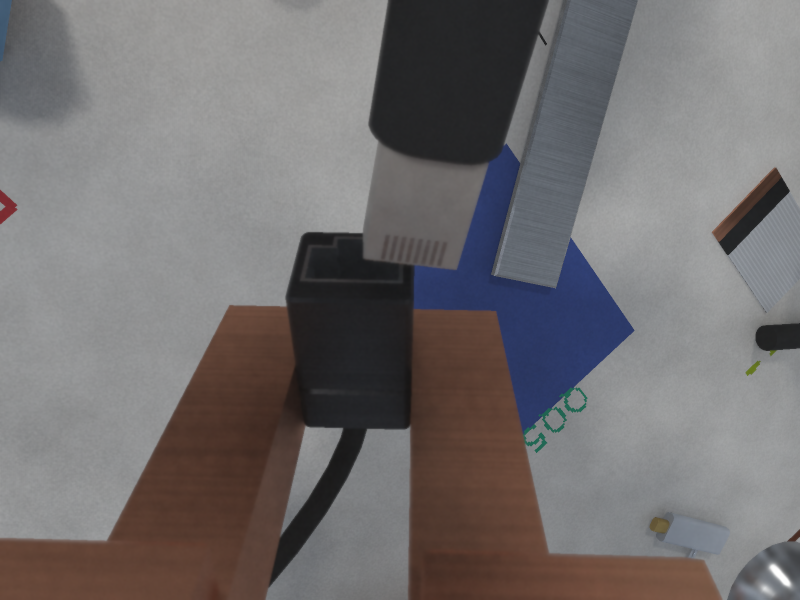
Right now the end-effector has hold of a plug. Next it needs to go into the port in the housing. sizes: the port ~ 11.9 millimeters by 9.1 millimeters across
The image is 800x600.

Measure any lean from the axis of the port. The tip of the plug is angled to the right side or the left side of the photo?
It is angled to the left side.
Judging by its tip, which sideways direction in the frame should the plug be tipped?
Right
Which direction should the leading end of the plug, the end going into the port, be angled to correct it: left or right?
right
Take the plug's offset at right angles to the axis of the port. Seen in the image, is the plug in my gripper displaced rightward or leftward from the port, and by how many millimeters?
Rightward, 7.1 mm
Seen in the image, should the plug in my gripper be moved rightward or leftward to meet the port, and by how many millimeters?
Leftward, 7.1 mm
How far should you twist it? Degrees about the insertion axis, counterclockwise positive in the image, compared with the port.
-5
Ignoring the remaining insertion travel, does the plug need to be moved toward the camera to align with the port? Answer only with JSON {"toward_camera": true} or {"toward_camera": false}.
{"toward_camera": false}
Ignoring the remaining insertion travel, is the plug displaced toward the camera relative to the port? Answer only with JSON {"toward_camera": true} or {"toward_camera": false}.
{"toward_camera": true}
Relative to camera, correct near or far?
Far
